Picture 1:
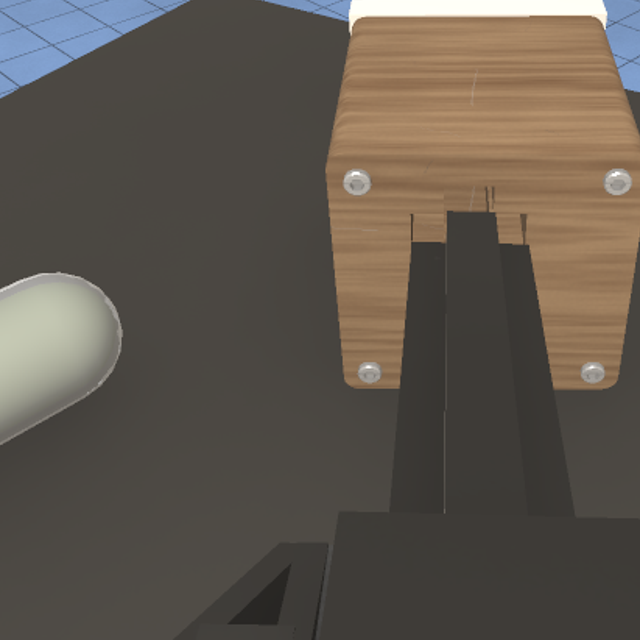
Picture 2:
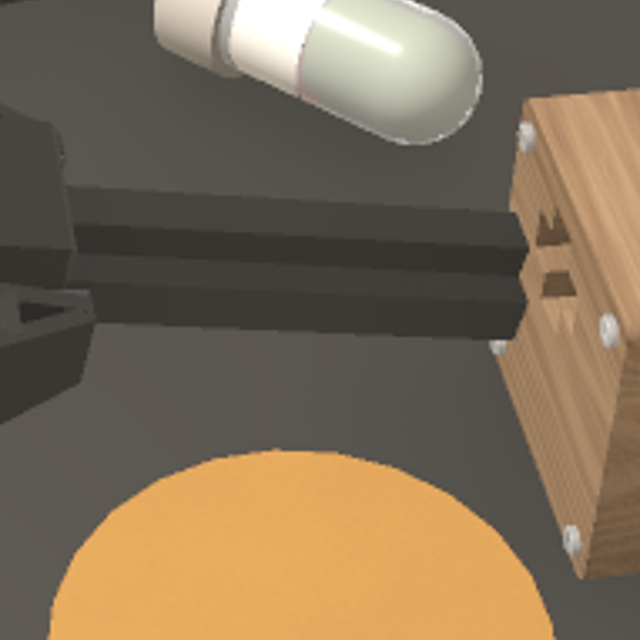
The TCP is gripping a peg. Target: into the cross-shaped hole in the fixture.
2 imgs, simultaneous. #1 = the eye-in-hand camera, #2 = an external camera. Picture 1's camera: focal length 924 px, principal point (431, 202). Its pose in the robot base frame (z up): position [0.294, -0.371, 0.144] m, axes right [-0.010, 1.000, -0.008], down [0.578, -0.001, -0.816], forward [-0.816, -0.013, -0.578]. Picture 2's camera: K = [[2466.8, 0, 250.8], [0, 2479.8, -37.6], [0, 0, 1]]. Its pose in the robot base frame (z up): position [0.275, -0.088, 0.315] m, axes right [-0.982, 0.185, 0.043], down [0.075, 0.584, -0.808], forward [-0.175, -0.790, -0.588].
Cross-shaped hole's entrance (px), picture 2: (556, 270)
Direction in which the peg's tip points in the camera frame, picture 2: [0.96, 0.08, 0.28]
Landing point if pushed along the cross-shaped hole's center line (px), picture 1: (468, 234)
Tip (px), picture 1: (469, 264)
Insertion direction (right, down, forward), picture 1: [0.01, -0.58, 0.82]
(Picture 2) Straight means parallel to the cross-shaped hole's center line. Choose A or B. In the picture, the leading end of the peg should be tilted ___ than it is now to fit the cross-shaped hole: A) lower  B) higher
B
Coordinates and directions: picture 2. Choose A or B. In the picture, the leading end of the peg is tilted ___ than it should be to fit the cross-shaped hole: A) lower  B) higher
A
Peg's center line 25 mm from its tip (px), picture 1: (472, 342)
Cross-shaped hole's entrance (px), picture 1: (468, 233)
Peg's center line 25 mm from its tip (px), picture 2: (359, 269)
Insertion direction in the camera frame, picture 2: [0.98, -0.07, 0.18]
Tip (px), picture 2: (504, 276)
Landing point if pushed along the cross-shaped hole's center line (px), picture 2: (555, 271)
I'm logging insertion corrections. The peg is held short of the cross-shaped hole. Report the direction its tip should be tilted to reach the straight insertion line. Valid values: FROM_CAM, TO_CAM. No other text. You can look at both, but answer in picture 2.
TO_CAM
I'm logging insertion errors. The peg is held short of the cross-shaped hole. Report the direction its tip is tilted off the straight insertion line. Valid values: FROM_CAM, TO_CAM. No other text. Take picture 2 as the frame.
FROM_CAM
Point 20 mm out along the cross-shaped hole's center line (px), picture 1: (471, 306)
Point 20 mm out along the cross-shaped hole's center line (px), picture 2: (437, 282)
